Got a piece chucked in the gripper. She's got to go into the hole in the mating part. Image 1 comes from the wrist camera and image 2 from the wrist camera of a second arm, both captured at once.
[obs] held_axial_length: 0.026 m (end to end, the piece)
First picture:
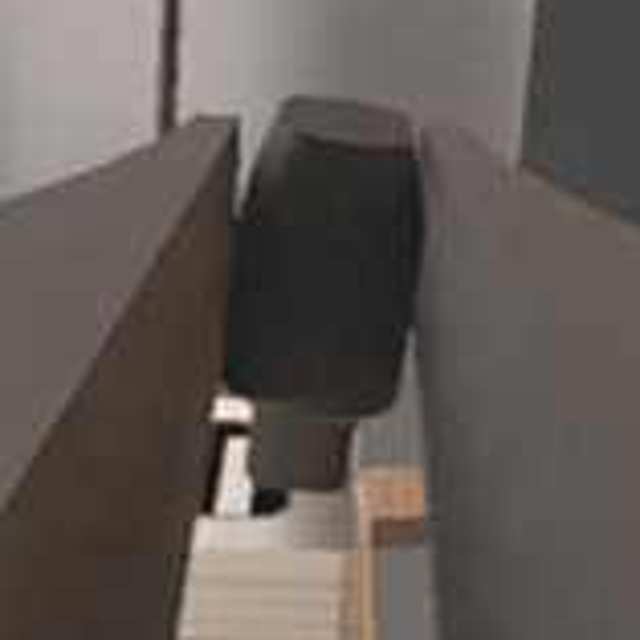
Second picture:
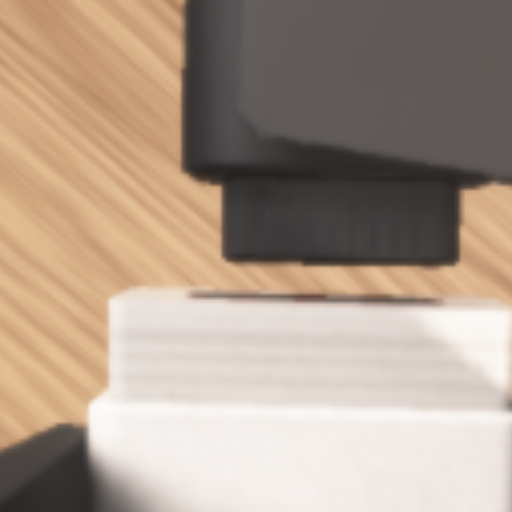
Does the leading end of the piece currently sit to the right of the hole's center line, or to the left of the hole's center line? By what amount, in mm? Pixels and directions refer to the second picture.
right, 2.0 mm
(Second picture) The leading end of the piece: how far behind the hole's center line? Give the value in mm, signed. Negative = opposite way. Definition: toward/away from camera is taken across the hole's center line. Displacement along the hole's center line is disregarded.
4.7
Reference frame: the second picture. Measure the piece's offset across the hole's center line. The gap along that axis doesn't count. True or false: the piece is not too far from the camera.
False
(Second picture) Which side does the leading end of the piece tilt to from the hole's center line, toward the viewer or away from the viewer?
toward
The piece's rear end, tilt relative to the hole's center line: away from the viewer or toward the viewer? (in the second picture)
away
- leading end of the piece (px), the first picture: (297, 445)
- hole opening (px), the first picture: (237, 466)
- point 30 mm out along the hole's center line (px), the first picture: (251, 91)
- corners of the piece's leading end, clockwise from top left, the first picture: (254, 398), (346, 410), (347, 499), (240, 486)
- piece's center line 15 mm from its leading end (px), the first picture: (325, 260)
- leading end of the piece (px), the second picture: (341, 262)
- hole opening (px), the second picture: (315, 298)
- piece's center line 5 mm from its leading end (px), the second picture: (341, 200)
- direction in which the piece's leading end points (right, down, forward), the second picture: [-0.01, 1.00, 0.08]
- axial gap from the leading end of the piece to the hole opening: 2.7 mm
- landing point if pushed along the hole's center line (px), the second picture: (340, 296)
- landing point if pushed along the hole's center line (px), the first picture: (296, 477)
